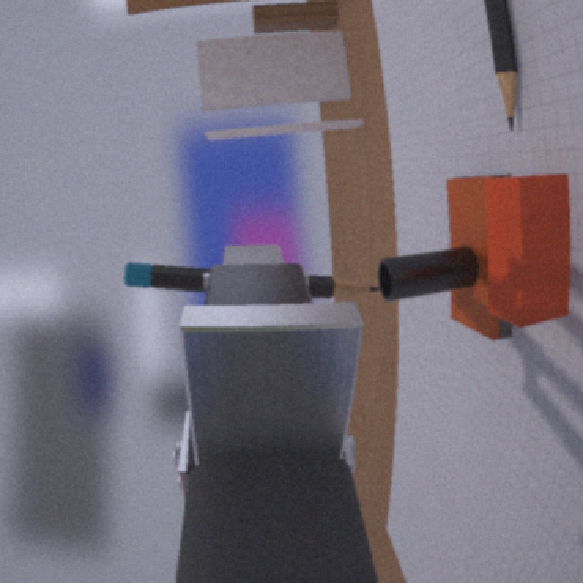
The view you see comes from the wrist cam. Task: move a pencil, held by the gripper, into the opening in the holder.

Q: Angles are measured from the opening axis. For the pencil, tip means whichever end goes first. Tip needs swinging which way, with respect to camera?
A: Toward the camera.
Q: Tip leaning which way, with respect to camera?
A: Away from the camera.
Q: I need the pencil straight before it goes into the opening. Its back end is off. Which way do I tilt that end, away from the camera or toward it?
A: Away from the camera.
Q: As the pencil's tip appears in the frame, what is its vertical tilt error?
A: Tip tilted down
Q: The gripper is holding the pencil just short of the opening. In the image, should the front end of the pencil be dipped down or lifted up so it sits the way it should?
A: up
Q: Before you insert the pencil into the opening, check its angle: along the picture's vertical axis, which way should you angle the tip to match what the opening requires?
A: Up
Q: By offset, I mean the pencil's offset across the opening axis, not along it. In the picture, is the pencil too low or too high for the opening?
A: It's too low in the picture.
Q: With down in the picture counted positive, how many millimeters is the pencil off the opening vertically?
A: 3.8 mm
